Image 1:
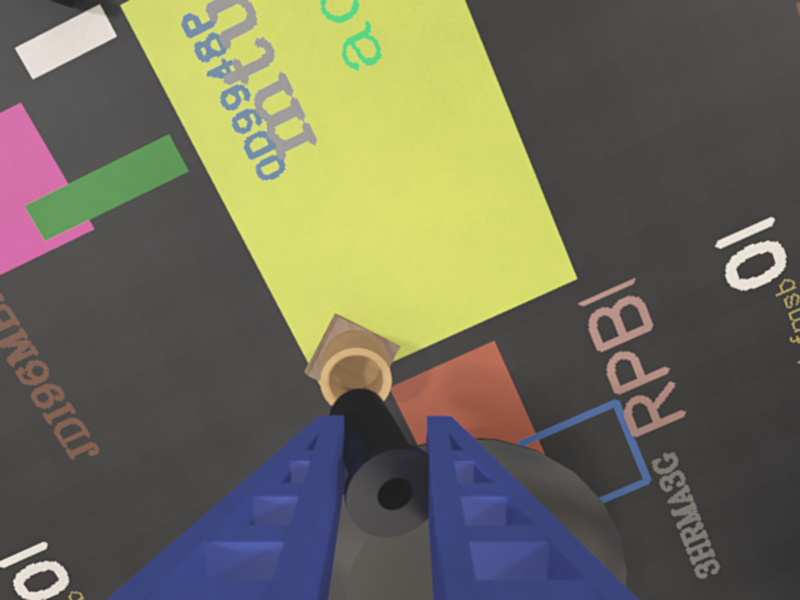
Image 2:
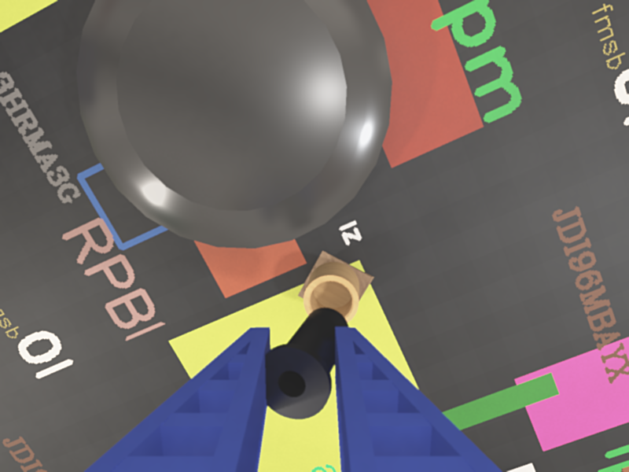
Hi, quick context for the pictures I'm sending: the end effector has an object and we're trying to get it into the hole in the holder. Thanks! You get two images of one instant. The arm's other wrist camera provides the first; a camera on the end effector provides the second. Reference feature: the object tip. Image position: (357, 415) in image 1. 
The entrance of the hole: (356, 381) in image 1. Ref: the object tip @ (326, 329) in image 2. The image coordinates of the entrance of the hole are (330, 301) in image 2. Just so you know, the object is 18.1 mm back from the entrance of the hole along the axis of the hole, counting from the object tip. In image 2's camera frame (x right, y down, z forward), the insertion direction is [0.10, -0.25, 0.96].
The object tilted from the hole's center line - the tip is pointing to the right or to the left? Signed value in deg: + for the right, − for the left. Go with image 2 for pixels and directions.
10
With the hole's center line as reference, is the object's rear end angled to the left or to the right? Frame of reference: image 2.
left
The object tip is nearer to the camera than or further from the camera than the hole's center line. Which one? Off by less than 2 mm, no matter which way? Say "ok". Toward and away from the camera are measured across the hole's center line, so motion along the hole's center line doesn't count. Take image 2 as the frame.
ok
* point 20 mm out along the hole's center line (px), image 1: (359, 420)
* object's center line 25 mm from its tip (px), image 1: (389, 483)
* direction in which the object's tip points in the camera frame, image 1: [-0.27, -0.28, 0.92]
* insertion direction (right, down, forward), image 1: [-0.10, -0.27, 0.96]
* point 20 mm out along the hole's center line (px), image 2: (325, 331)
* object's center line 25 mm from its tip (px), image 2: (296, 376)
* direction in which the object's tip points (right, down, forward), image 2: [0.27, -0.22, 0.94]
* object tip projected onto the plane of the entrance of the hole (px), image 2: (331, 302)
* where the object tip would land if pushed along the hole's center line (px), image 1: (355, 380)
